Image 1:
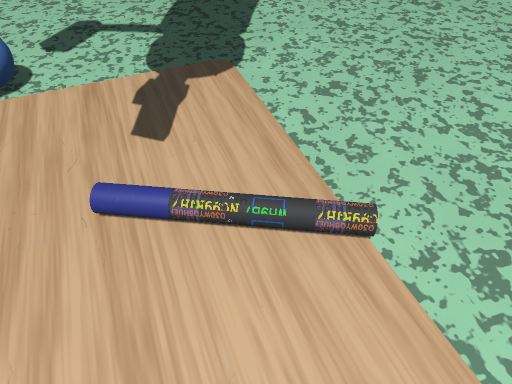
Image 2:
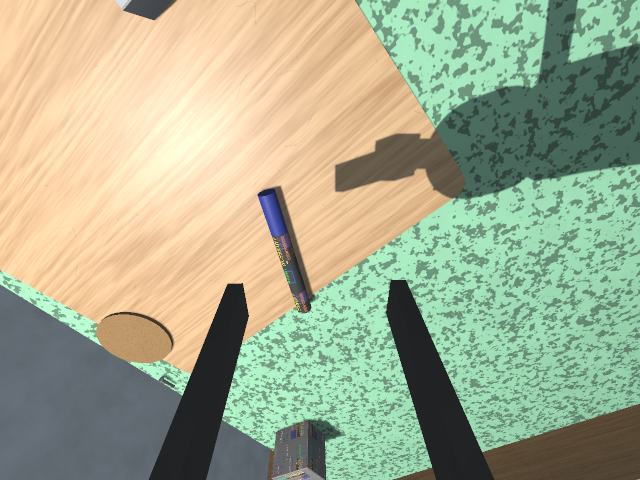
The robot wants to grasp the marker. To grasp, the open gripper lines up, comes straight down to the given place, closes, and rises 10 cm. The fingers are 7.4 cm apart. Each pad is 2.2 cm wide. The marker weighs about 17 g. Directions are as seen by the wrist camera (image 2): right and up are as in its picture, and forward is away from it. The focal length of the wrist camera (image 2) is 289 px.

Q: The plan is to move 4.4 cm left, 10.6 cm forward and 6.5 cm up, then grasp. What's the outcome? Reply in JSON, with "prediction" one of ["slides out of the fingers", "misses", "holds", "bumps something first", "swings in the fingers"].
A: {"prediction": "holds"}

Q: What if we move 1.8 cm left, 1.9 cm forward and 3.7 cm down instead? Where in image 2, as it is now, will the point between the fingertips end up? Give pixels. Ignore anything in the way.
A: (286, 354)

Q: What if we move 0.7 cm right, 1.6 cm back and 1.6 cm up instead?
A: (331, 271)

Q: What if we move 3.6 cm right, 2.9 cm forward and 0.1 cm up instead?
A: (375, 286)

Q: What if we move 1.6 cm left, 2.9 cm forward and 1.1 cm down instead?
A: (292, 305)
